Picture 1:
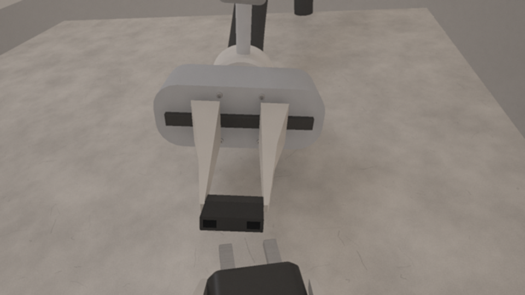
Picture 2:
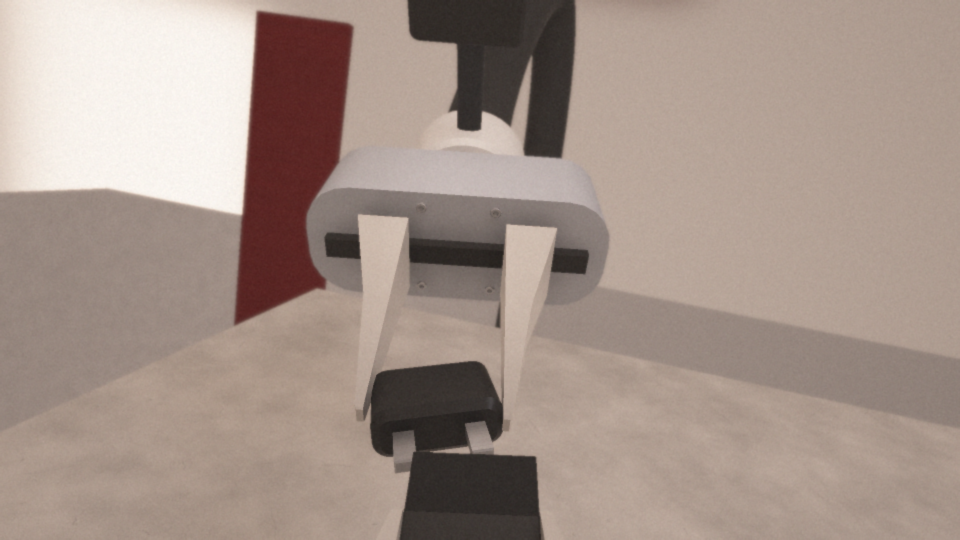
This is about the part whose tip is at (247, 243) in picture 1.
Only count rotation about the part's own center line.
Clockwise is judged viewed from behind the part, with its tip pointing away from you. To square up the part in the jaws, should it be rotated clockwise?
No
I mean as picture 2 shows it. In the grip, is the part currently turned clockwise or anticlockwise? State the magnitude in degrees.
6° anticlockwise
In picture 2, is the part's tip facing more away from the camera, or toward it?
Toward
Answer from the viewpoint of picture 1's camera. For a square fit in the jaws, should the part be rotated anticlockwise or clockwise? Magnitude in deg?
6° anticlockwise
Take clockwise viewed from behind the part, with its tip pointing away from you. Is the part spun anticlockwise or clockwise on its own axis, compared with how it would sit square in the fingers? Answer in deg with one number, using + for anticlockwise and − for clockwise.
-6
